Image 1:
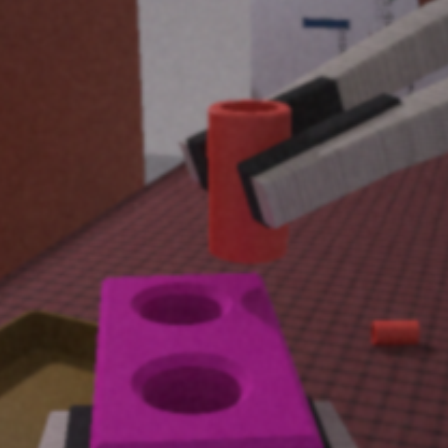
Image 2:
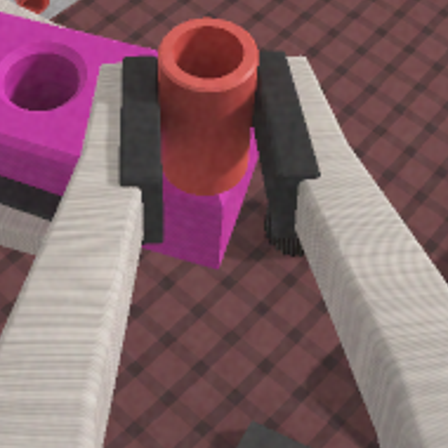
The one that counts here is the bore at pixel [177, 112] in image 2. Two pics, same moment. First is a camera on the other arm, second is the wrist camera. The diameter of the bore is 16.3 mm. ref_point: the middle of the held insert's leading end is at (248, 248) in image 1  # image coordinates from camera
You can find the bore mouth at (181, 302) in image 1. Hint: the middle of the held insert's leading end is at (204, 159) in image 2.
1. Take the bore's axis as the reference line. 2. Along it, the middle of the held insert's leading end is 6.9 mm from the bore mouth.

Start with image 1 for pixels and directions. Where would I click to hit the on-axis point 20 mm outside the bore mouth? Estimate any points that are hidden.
(179, 204)
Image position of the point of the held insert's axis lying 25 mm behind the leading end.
(249, 127)
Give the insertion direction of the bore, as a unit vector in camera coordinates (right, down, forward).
[0.05, 0.89, 0.45]
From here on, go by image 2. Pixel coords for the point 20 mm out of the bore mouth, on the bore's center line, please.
(177, 43)
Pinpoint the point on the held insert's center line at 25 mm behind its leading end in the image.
(207, 69)
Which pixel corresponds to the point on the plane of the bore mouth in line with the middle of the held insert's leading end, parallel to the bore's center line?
(203, 180)
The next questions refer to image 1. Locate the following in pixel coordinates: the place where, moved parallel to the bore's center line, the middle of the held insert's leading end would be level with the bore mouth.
(247, 280)
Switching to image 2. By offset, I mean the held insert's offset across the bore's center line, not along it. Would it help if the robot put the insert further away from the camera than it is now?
Yes
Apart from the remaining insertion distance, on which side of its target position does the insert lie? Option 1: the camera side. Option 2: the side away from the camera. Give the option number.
1
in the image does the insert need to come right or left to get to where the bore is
left
